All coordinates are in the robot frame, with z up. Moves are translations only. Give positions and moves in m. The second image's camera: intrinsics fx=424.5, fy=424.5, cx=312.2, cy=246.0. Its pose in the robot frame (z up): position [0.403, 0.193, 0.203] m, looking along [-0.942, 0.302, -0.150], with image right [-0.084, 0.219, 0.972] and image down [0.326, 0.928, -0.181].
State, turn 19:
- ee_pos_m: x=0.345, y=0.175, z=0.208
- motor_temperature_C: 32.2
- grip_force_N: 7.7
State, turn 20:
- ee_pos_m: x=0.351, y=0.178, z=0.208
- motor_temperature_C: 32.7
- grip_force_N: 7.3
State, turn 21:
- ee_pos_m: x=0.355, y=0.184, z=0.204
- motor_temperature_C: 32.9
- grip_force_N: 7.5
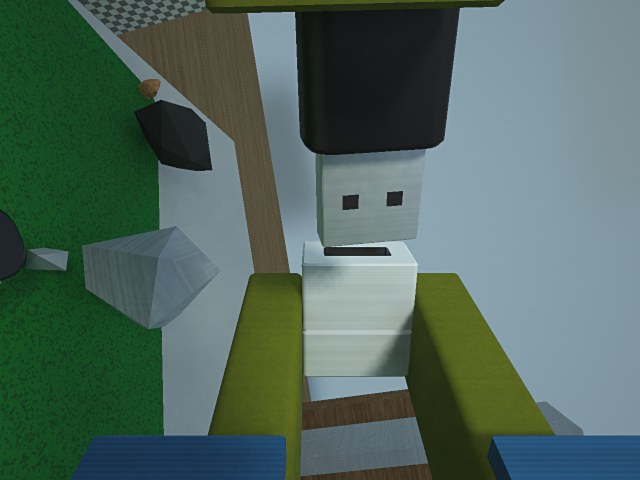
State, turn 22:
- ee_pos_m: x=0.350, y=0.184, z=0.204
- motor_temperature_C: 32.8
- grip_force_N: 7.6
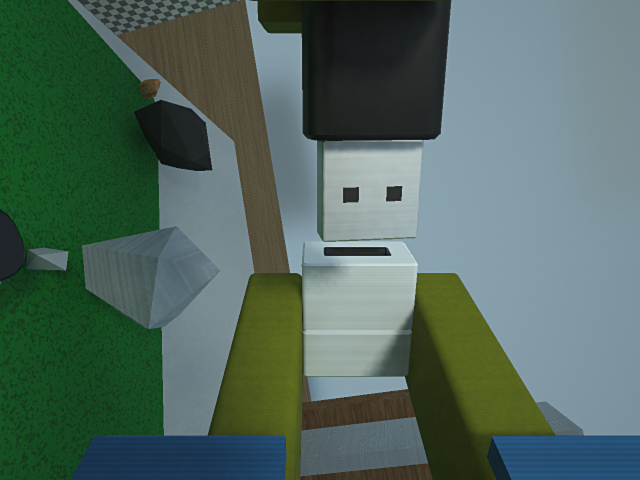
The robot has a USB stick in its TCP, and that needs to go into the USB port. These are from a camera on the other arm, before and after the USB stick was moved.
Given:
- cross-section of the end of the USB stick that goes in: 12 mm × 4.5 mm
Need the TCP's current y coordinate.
0.184 m
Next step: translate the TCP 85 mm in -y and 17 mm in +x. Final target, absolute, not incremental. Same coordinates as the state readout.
x=0.367, y=0.099, z=0.204
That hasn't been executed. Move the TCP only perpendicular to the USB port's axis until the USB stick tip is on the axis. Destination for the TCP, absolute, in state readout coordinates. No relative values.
x=0.326, y=0.184, z=0.204
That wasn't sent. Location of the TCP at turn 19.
x=0.345, y=0.175, z=0.208
